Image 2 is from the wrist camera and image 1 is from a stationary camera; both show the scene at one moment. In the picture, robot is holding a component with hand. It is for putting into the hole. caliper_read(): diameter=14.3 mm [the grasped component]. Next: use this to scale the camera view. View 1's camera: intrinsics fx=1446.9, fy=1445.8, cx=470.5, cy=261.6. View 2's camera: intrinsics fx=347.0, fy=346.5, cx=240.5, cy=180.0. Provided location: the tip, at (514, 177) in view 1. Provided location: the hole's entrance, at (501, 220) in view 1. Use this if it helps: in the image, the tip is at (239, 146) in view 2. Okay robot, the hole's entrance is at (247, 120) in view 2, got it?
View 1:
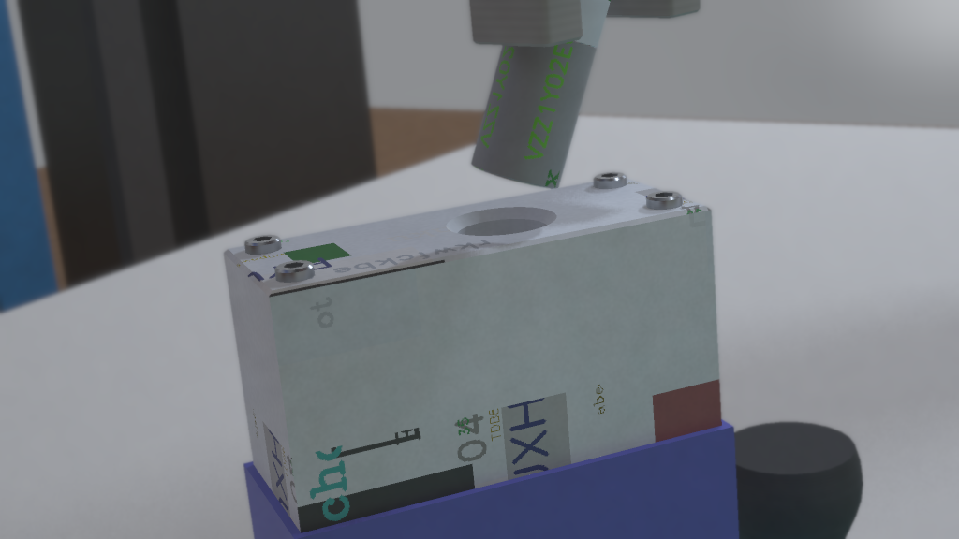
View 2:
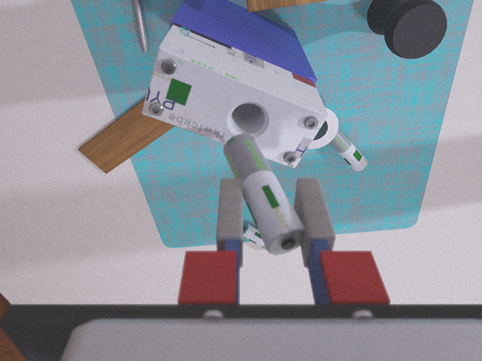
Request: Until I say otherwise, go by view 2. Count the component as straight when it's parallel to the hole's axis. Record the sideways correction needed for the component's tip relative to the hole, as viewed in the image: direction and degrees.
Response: Right, 19°
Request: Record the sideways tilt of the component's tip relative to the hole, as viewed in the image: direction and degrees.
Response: Left, 19°
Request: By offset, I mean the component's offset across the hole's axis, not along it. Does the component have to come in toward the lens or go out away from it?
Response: in
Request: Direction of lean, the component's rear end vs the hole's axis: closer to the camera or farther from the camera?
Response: farther
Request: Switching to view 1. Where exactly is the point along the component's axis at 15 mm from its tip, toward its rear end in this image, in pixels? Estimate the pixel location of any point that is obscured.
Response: (539, 83)
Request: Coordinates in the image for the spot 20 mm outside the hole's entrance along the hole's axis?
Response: (490, 99)
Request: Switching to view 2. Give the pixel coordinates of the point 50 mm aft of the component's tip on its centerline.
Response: (287, 243)
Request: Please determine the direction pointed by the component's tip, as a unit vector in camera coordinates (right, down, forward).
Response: [-0.32, -0.69, 0.64]
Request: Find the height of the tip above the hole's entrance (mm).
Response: 9 mm
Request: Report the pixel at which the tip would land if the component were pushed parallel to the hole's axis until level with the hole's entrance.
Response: (239, 136)
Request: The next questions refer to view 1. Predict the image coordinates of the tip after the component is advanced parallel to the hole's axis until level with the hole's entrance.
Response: (518, 231)
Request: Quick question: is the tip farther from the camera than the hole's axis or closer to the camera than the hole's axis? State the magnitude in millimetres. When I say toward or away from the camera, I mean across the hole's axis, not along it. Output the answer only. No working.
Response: closer, 8 mm
